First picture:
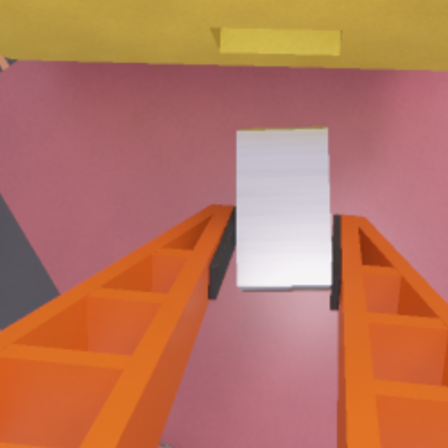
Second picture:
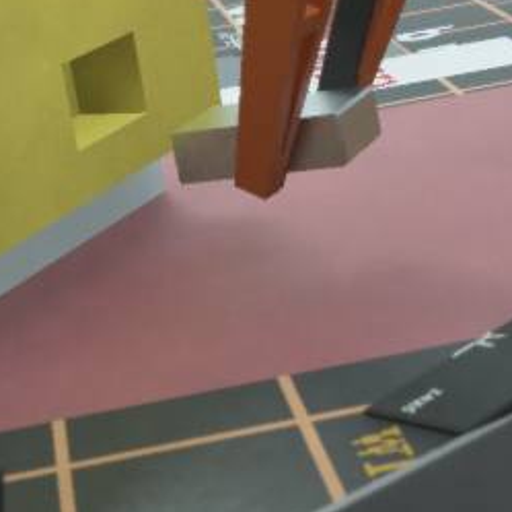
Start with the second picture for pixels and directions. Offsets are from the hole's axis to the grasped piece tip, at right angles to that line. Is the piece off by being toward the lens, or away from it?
Away from the lens, 3.6 mm.
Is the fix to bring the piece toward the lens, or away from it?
Toward the lens, 3.6 mm.
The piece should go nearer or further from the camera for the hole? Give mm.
Nearer, 3.6 mm.
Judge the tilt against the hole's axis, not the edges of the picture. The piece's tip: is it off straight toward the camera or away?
Toward, by 2°.
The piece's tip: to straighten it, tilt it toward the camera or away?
Away, by 2°.
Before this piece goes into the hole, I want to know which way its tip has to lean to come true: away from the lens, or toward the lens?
Away from the lens
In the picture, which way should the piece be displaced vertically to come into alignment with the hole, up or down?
Up
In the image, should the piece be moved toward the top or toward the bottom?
Top
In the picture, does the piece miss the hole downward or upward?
It misses downward in the picture.
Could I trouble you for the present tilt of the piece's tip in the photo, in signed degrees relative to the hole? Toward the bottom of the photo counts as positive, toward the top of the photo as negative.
+5°
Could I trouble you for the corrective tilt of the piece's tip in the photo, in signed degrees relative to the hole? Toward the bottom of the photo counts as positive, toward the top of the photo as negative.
-5°
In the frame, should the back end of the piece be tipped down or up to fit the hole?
down
